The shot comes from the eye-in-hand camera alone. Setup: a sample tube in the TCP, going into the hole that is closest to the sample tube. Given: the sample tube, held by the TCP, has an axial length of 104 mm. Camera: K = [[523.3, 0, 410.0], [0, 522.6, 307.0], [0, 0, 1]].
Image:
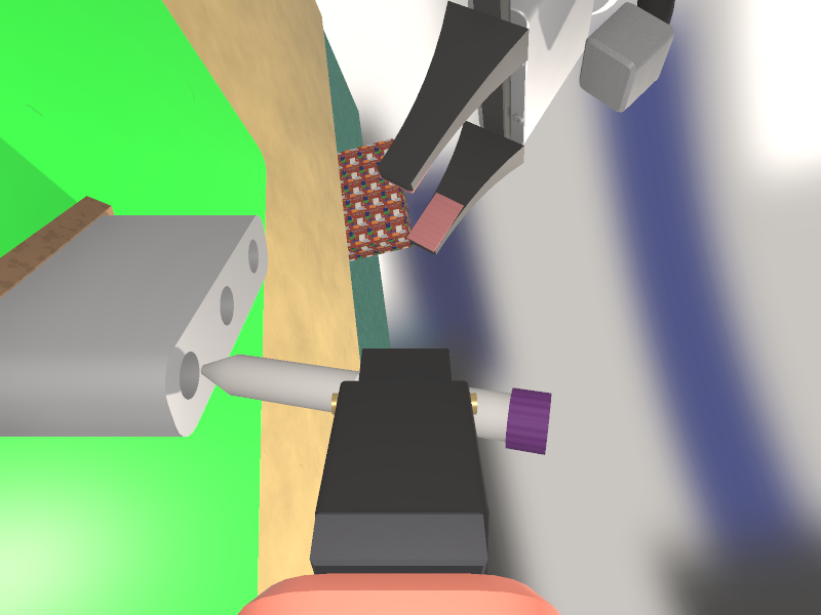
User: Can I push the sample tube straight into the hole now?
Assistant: No. Swing the sample tube's tail end 8° toward the top of the picture and 14° away from the viewer, pivoting on its tip. Move the sample tube 2 mm toward the bottom of the picture and 4 mm toward the viewer. Then slide it straight in.

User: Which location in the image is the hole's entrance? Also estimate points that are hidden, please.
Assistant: (189,375)

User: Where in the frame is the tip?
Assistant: (204,369)

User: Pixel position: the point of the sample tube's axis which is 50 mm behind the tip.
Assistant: (354,393)

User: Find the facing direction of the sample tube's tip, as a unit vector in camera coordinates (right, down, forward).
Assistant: [-0.96, -0.10, 0.26]

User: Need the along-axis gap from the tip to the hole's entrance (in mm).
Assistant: 3 mm

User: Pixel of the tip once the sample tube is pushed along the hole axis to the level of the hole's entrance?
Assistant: (195,369)

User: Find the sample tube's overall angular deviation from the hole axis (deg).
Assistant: 16°
